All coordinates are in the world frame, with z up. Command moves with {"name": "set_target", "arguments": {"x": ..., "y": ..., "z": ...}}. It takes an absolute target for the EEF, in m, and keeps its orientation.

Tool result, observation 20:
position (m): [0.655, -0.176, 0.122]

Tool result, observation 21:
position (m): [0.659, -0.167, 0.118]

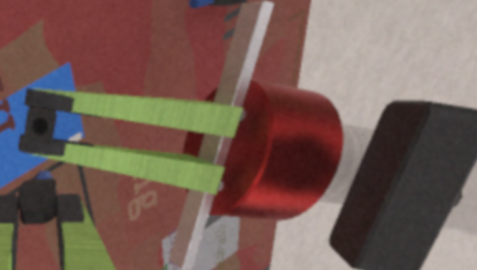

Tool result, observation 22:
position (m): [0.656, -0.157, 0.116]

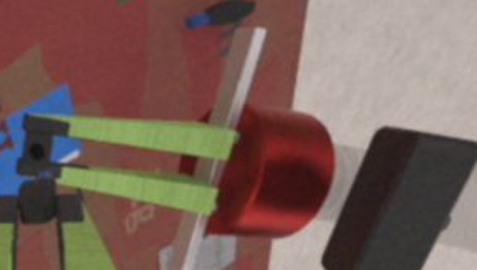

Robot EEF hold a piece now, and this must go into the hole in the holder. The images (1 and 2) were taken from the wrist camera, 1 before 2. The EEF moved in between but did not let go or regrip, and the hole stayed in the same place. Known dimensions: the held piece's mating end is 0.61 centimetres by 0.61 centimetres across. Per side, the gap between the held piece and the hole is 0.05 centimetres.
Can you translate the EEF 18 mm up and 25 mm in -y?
{"name": "set_target", "arguments": {"x": 0.656, "y": -0.182, "z": 0.134}}

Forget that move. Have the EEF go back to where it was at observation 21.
{"name": "set_target", "arguments": {"x": 0.659, "y": -0.167, "z": 0.118}}
